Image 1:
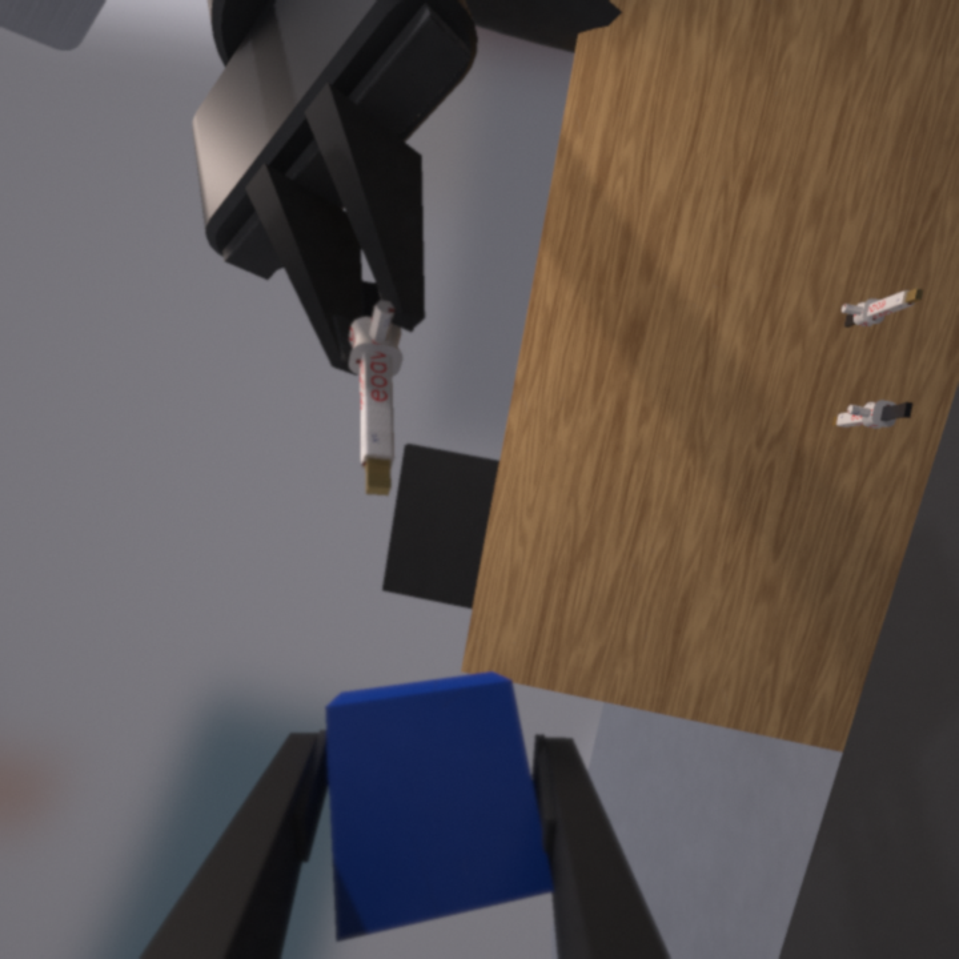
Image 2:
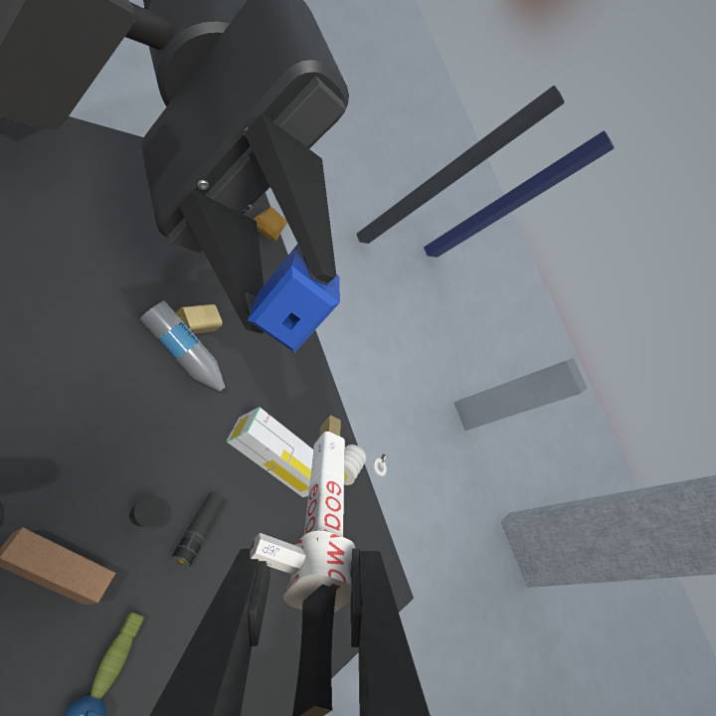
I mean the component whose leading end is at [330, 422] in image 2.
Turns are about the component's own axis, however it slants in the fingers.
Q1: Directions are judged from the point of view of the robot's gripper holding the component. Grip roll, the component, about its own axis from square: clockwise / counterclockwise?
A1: clockwise
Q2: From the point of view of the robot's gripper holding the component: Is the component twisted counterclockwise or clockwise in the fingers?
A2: clockwise
